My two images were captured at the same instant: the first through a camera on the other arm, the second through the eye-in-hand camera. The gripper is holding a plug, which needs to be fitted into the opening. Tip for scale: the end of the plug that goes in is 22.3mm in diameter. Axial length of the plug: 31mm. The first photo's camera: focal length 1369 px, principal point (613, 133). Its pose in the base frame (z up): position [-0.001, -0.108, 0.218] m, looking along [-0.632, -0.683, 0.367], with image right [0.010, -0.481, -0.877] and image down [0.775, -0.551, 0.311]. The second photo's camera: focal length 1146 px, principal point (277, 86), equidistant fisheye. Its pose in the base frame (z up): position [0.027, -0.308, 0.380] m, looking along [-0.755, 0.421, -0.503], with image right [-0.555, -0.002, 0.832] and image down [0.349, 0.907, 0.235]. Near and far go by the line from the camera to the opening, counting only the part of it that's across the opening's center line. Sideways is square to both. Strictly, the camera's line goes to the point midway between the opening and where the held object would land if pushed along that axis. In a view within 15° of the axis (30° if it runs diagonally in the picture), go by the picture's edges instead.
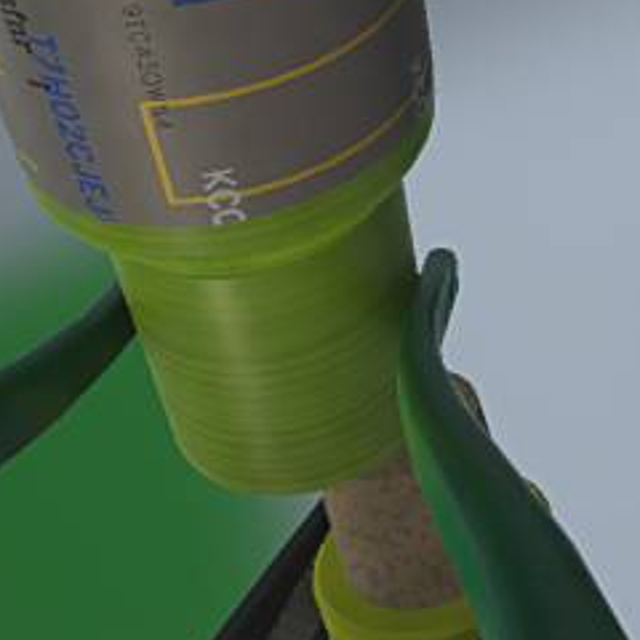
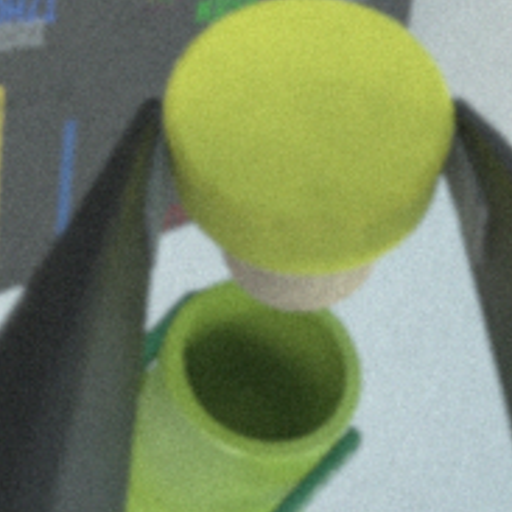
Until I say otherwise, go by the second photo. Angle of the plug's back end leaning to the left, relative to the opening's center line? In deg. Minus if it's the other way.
11

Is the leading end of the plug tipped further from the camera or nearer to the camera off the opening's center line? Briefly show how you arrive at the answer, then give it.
Leading end at (300, 238)
30 mm back along its center line: (309, 106)
If it were straight, that would be at (376, 99)
The difference has a component of 33.3 px nearer to the camera
At about 6.8 px/mm, that's 33.3 / 6.8 = 4.9 mm
Its back end leans asin(4.9 / 30) = 9° that way, so its leading end points further from the camera
Final answer: further

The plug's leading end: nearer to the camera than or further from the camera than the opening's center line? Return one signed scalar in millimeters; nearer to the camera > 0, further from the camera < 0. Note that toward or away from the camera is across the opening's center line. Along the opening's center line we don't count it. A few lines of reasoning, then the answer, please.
The second photo: leading end at (300, 238), opening at (266, 364)
The first photo: leading end at (394, 421), opening at (304, 390)
Let g be the gap along the axis, d the offset away from the second photo's camera, and s the offset to the right in the second photo
s ≈ -4.5 mm
In the second photo it looks 16.2 mm out along the axis: 0.49 g + 0.87 d + 0.03 s = 16.2
In the first photo it looks 6.5 mm out along the axis: 0.67 g - 0.61 d - 0.41 s = 6.5
Solving: g = 15.9 mm, d = 9.8 mm
Final answer: -9.8

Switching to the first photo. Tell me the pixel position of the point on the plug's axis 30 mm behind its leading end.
(450, 601)

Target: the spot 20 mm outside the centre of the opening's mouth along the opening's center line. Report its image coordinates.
(333, 502)

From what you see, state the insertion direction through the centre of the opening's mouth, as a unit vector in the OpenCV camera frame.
[-0.02, -0.78, -0.63]

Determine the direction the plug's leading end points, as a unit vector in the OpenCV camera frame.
[-0.17, -0.88, -0.45]

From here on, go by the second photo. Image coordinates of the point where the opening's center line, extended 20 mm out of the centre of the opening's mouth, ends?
(308, 296)

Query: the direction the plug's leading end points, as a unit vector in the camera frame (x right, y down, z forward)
[-0.02, 0.59, 0.81]

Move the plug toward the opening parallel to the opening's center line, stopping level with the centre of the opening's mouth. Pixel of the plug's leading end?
(268, 295)

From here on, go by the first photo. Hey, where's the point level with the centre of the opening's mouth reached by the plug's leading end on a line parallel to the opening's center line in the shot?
(376, 331)

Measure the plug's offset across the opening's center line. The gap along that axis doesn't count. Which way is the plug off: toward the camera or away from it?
Away from the camera, 6.1 mm.

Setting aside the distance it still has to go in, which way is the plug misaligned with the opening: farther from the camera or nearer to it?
Farther
